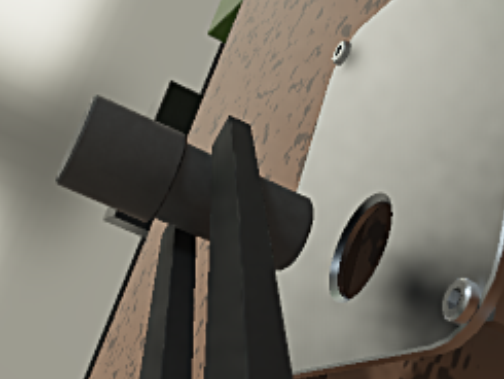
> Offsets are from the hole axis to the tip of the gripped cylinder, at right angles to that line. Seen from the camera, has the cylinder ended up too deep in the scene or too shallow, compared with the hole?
Too deep

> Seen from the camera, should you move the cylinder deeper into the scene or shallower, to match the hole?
Shallower

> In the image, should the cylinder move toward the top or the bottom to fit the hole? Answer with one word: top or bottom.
top

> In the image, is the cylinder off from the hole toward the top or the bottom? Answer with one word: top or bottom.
bottom

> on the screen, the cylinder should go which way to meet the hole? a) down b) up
b
